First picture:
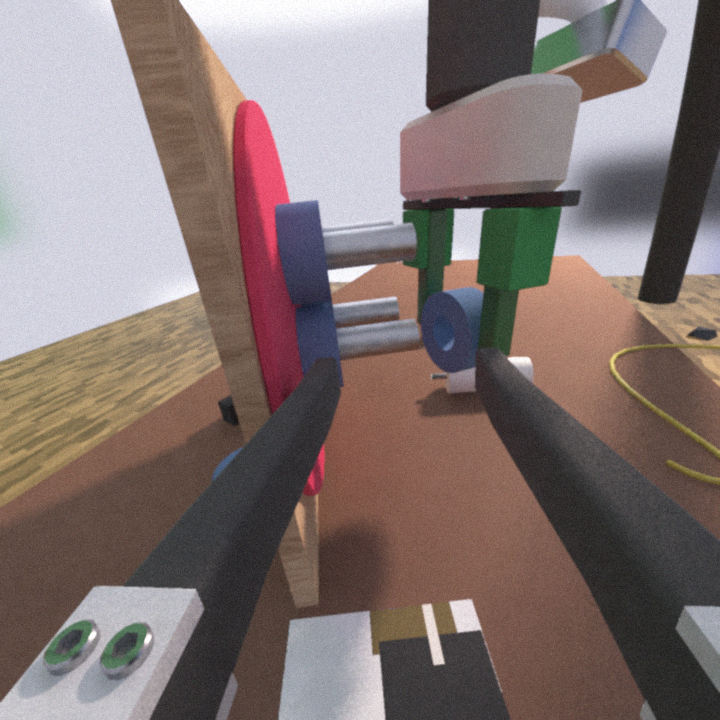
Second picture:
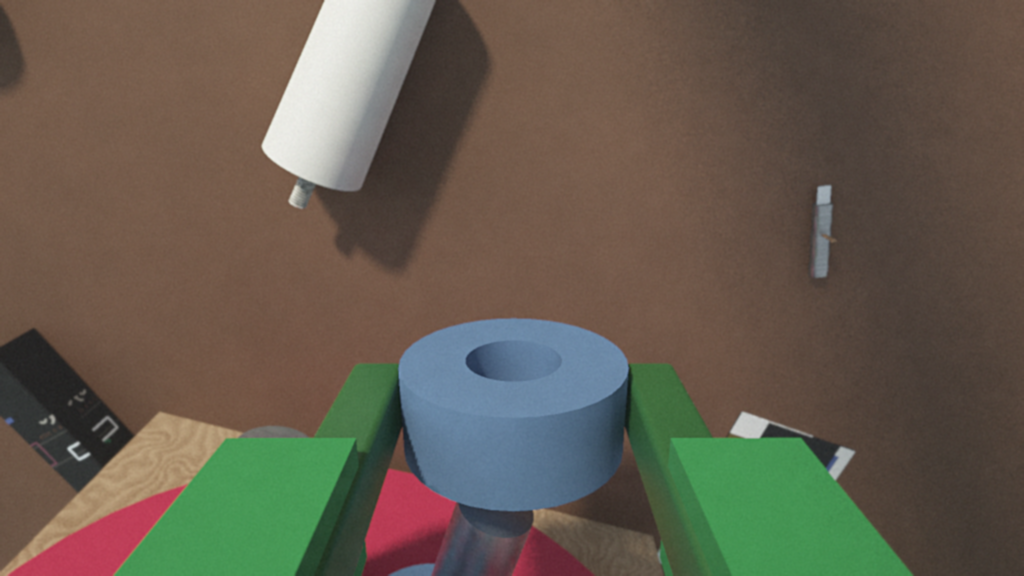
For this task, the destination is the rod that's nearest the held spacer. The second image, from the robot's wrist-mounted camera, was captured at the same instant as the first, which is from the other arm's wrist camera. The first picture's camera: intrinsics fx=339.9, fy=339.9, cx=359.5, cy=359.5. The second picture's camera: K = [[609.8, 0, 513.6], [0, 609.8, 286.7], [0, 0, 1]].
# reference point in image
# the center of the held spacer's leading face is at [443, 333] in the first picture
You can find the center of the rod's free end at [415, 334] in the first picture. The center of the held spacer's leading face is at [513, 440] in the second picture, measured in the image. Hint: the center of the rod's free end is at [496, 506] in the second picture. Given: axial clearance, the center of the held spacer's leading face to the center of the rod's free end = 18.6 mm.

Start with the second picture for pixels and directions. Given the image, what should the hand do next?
Swing the held spacer's rear end 17° right, pivoting on its leading end. Shift the held spacer 1.6 mm right and 2.1 mm to the near side. Then push it straight on.
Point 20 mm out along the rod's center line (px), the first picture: [446, 330]
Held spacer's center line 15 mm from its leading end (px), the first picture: [462, 329]
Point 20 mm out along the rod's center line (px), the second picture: [519, 442]
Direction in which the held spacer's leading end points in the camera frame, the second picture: [0.00, 0.95, 0.31]
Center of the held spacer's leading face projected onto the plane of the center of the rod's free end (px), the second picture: [492, 499]
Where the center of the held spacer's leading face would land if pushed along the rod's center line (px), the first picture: [414, 337]
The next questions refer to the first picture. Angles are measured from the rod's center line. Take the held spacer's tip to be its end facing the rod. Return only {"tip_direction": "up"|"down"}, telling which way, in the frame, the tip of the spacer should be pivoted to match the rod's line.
{"tip_direction": "up"}
